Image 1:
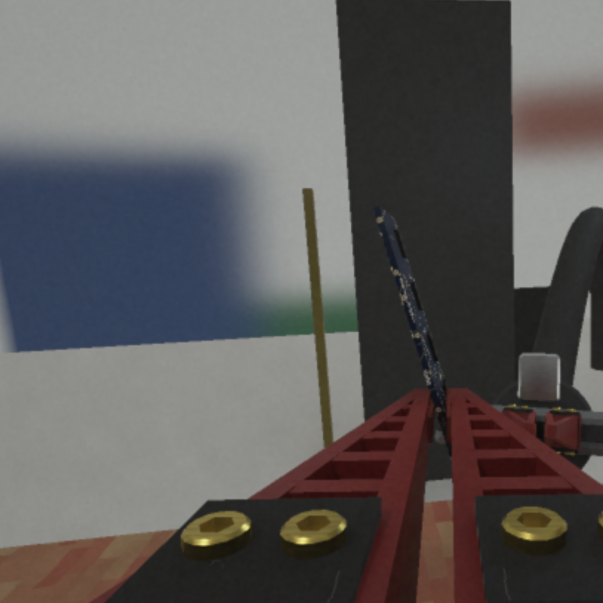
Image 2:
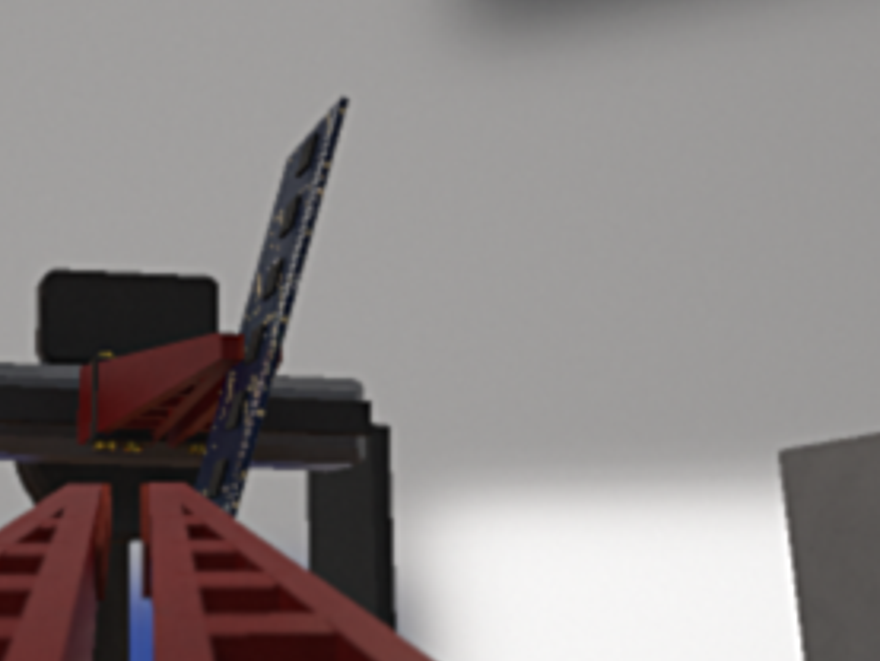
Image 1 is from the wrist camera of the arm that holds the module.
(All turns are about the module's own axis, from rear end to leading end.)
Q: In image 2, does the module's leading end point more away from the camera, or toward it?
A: Toward
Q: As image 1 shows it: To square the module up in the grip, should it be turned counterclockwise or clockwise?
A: Clockwise
